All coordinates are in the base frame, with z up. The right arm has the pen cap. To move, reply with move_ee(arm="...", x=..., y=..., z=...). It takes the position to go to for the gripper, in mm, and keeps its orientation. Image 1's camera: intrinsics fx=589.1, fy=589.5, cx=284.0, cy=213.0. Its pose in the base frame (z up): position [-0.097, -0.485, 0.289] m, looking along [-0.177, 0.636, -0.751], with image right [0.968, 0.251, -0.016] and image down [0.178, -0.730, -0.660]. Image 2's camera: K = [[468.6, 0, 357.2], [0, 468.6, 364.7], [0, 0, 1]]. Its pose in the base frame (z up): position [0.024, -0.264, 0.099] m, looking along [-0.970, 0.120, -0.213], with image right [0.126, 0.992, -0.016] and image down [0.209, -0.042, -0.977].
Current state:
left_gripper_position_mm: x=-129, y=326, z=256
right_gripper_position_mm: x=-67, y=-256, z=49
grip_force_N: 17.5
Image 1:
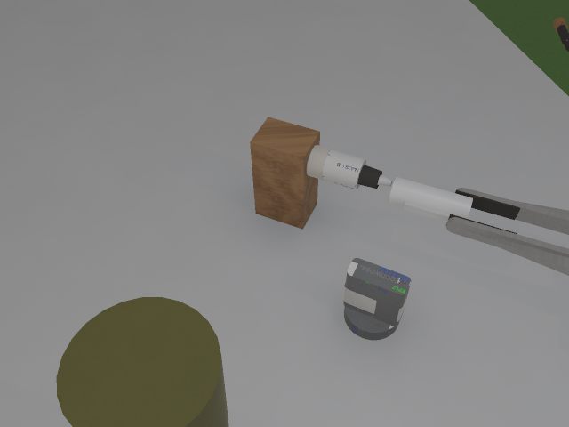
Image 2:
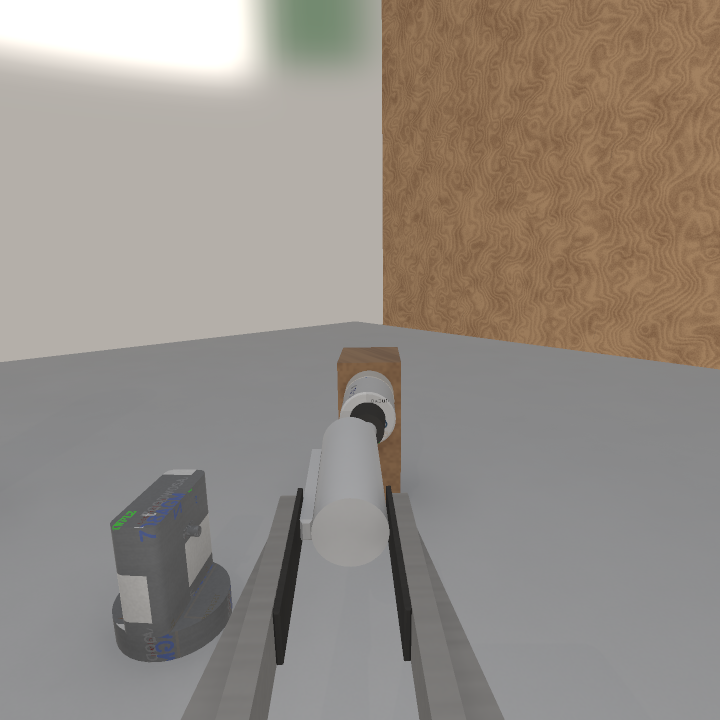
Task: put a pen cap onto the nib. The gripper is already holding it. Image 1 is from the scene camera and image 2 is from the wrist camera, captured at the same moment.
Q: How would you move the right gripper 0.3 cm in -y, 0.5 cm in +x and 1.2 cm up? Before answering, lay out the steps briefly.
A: Now at x=-67, y=-256, z=49
Move by x=5, y=-3, z=12
x: -67 + 5 = -62
y: -256 - 3 = -259
z: 49 + 12 = 61
Answer: move_ee(arm="right", x=-62, y=-259, z=61)
